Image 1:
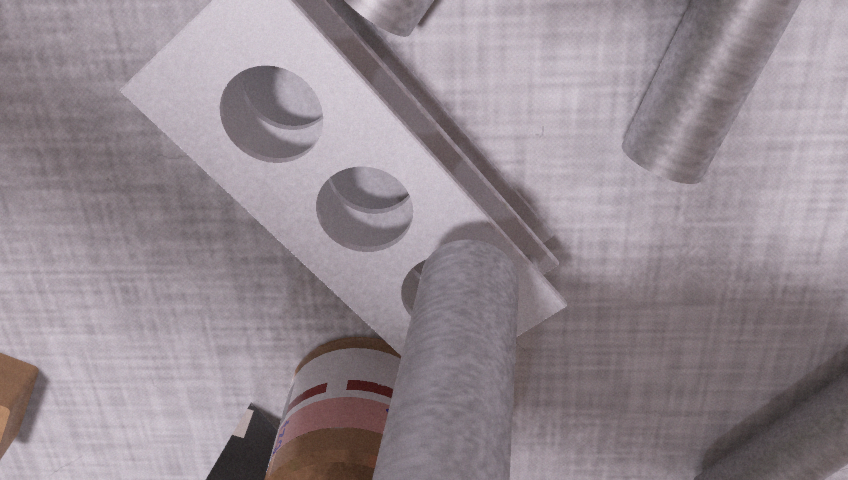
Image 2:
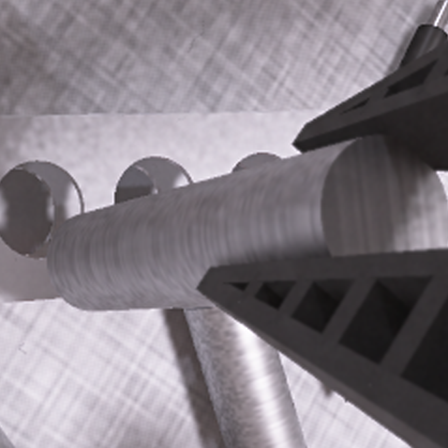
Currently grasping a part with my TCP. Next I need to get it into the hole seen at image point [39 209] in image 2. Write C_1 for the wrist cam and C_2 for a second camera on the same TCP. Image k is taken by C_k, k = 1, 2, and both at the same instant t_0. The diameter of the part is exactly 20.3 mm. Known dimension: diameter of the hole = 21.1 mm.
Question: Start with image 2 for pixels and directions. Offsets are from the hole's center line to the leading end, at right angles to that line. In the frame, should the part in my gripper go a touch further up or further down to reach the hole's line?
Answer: up
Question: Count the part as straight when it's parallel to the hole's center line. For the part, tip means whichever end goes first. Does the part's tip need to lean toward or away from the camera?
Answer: It needs to lean away from the camera.
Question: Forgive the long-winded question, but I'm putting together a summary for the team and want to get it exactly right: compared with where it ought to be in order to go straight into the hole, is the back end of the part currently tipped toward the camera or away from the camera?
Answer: Away
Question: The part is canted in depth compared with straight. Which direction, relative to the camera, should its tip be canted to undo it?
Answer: Away from the camera
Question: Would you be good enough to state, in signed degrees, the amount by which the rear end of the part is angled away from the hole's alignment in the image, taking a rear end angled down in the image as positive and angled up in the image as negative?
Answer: -4°
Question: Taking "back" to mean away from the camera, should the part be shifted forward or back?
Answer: forward
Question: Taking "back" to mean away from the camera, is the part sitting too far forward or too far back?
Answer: too far back
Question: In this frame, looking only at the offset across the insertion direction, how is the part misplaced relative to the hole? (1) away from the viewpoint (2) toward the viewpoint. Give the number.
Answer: 1
